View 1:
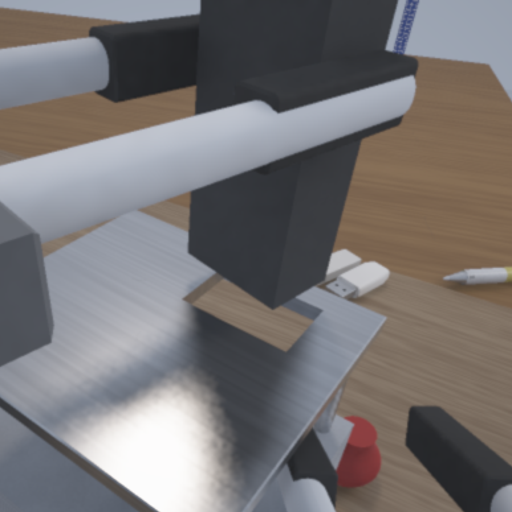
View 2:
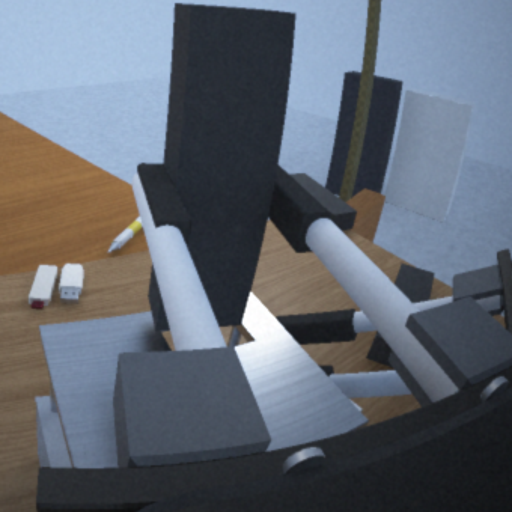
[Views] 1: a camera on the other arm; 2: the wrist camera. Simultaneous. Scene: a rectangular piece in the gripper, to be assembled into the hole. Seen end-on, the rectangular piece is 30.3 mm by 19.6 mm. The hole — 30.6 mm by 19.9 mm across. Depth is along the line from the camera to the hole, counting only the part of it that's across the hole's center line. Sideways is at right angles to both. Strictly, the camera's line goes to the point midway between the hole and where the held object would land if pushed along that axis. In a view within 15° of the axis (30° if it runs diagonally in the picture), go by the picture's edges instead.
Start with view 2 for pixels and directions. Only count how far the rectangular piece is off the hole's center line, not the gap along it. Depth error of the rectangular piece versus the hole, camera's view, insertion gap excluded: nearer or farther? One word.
farther
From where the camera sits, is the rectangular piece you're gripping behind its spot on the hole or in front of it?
Behind
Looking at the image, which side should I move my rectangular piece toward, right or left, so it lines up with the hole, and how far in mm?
Right, 6.4 mm
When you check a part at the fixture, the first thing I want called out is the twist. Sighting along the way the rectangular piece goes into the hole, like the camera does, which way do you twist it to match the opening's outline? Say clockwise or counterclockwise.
counterclockwise
